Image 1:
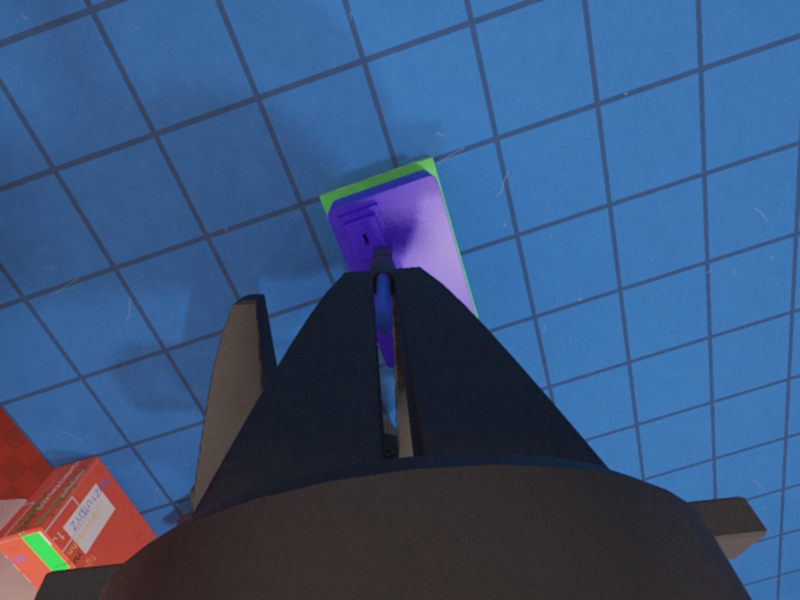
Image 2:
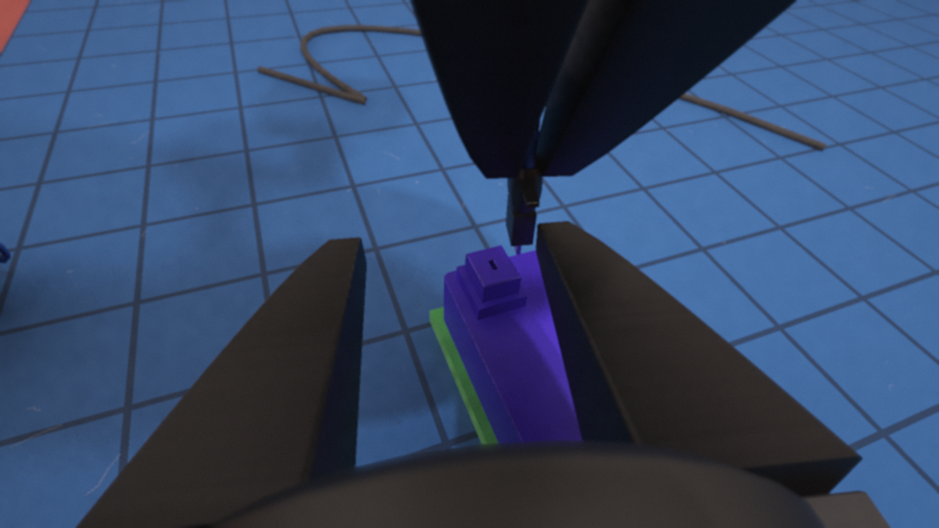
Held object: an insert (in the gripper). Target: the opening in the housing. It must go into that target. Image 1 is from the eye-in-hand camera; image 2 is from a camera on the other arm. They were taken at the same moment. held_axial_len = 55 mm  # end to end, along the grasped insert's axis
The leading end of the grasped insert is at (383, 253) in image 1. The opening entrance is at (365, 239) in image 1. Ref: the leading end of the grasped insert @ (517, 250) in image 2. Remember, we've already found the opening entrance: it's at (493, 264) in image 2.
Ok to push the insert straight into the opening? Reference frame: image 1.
Not yet. Tilt the insert's tail end 2° right, pivoting on its tip. Turn it 15° counterclockwise, as seen from its tail end. Shift the insert 5.9 mm left and 2.7 mm up in the image. Then slide it straight in.
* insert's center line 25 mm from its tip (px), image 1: (383, 277)
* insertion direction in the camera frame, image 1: [-0.08, -0.38, 0.92]
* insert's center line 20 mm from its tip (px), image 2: (523, 194)
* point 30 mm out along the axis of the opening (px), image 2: (502, 183)
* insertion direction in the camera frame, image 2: [-0.05, 0.69, 0.72]
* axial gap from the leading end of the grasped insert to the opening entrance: 8.7 mm
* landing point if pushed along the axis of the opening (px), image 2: (513, 270)
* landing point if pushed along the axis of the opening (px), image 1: (382, 246)
